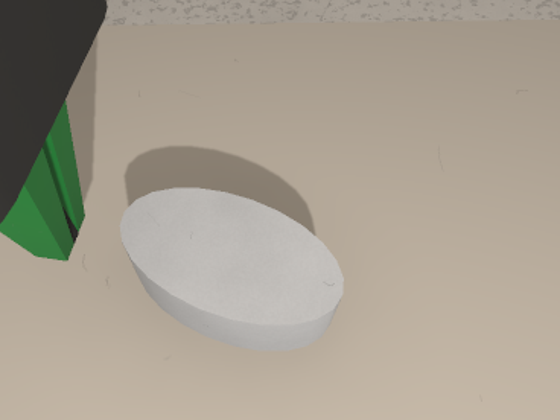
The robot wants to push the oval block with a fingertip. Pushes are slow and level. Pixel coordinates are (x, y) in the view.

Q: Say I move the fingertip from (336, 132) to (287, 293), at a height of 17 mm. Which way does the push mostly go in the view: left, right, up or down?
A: down

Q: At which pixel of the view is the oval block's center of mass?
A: (229, 269)

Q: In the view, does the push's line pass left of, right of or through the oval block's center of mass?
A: Right of it

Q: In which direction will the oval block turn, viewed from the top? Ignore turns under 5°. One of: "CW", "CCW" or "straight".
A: CW
